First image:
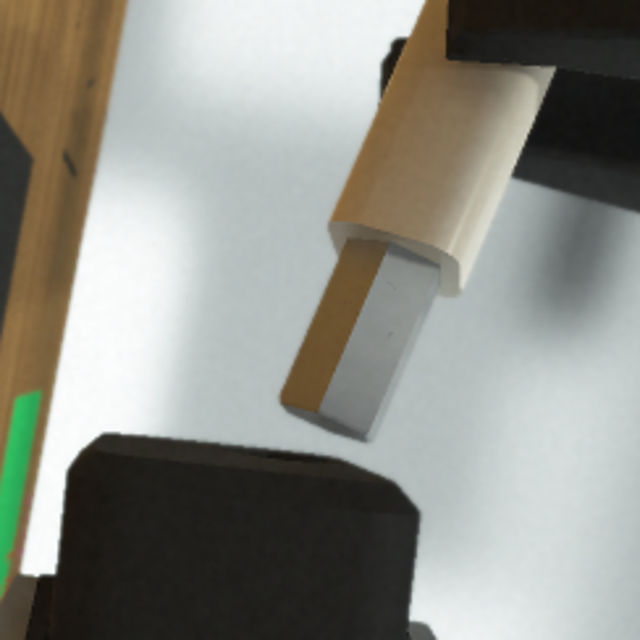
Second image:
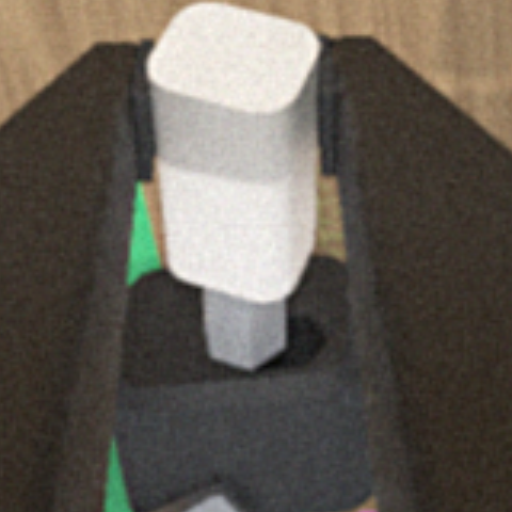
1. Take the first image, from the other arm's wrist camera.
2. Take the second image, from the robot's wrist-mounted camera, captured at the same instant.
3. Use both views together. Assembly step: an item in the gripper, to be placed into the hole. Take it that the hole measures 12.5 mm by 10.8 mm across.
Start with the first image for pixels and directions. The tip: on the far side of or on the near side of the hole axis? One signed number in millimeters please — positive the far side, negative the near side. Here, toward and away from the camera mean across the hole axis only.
-3.5
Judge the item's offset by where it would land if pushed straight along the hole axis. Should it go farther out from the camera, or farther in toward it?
Farther out from the camera, 3.5 mm.
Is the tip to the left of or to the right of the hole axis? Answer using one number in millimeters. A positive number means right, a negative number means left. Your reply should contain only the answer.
4.3
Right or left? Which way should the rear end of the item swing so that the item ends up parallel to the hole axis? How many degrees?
left, 16.5 degrees
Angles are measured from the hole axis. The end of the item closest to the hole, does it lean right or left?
It leans left.
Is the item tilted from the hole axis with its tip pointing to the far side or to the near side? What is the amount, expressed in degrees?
near side, 9.2 degrees
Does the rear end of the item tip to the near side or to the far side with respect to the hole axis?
far side
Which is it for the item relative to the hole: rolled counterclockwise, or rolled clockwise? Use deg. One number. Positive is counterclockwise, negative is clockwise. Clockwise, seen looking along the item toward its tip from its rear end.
-21.2
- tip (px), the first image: (324, 423)
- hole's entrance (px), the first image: (277, 454)
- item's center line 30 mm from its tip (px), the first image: (440, 152)
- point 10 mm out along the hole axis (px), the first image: (288, 358)
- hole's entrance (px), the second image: (281, 338)
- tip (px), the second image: (244, 335)
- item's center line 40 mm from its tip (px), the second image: (236, 115)
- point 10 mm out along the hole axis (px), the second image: (273, 275)
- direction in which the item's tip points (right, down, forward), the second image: [0.00, 0.67, 0.74]
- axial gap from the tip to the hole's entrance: 3.8 mm
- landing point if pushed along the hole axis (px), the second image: (248, 359)
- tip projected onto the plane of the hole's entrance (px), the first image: (320, 462)
